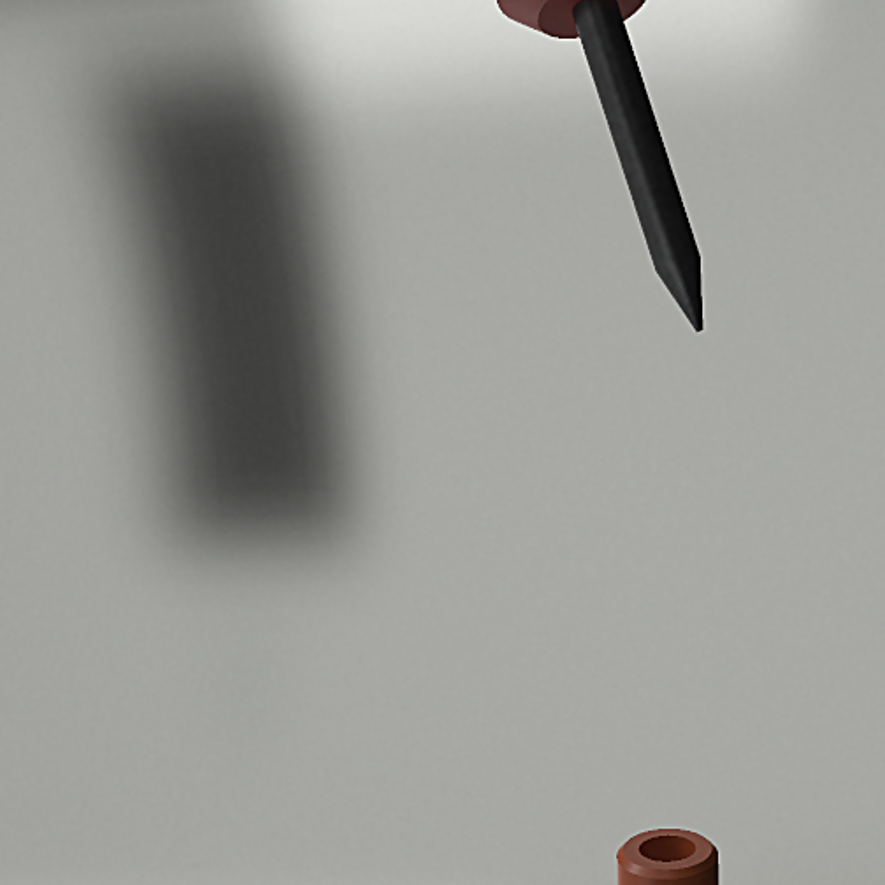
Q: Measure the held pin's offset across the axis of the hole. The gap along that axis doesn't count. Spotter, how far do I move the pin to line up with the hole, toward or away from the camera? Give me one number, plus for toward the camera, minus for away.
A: +3.7 mm

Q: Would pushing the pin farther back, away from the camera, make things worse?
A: Yes

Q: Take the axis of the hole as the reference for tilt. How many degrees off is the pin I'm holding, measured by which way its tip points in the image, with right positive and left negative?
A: 17°

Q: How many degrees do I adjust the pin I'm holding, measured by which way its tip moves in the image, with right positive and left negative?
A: -17°

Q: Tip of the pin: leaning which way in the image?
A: Right

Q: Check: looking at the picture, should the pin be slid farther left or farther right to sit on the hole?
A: Farther left

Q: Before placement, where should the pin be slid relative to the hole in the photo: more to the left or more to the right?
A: It should be slid more to the left.

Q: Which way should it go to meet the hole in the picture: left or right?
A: Left

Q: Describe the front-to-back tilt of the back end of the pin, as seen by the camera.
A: Leaning away from the camera

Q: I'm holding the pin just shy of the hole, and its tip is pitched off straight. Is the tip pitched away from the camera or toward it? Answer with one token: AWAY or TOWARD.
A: TOWARD

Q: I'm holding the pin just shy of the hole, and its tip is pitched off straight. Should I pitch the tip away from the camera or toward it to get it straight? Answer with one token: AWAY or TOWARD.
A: AWAY
